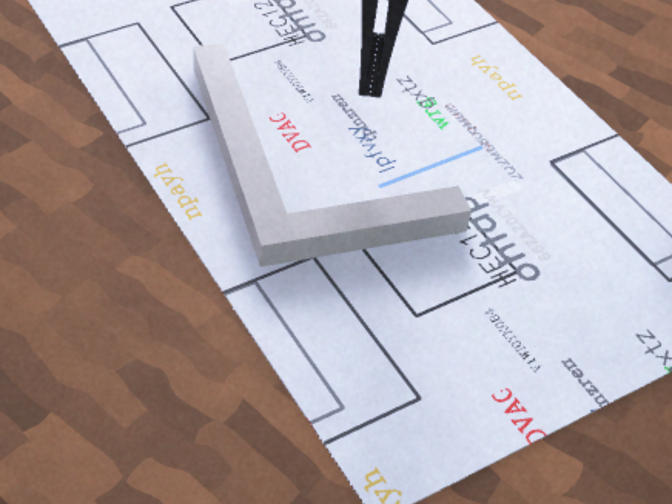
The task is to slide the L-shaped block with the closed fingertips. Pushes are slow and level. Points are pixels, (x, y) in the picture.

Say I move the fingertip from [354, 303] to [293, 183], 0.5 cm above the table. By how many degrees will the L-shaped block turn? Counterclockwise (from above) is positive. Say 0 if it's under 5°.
0
